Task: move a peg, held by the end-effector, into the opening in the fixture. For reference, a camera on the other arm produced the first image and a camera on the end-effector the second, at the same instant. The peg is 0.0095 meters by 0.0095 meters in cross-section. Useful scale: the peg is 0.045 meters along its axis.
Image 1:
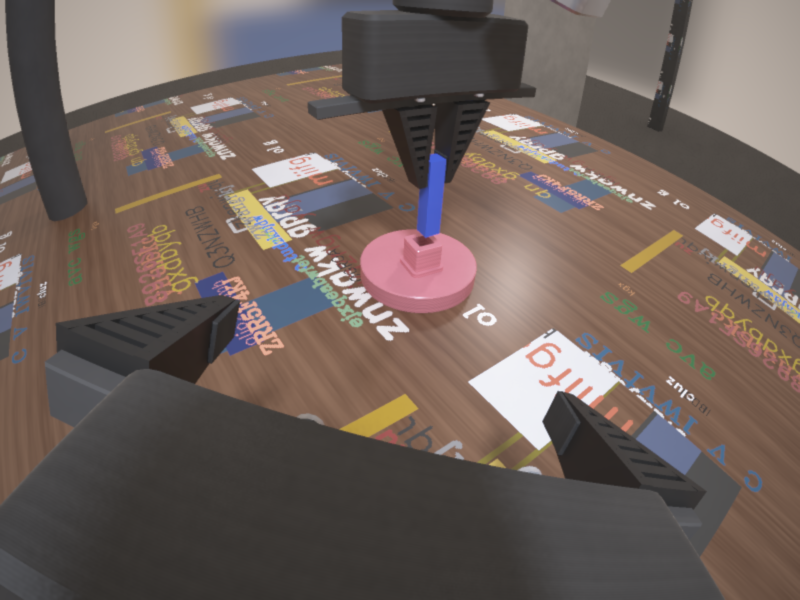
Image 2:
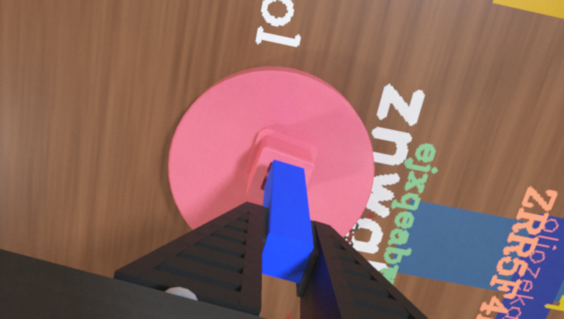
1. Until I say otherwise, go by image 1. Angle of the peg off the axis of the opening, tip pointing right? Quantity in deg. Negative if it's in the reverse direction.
0
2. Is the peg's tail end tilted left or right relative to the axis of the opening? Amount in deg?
0 degrees
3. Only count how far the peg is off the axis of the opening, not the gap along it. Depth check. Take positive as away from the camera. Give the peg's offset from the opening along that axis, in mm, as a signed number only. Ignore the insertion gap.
-3.4
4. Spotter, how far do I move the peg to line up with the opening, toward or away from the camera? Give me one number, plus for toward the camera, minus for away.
-3.4 mm
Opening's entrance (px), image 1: (423, 240)
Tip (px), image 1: (428, 231)
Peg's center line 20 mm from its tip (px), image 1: (430, 200)
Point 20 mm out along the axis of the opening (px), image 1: (425, 211)
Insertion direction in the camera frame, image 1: [-0.04, 0.76, 0.65]
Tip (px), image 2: (284, 178)
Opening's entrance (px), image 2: (280, 180)
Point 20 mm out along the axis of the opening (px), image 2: (279, 206)
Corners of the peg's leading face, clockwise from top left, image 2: (273, 159), (304, 168), (294, 197), (264, 188)
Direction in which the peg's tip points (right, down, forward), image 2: [0.00, -0.32, 0.95]
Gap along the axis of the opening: 8.7 mm
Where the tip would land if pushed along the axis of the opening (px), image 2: (284, 168)
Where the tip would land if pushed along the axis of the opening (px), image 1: (427, 244)
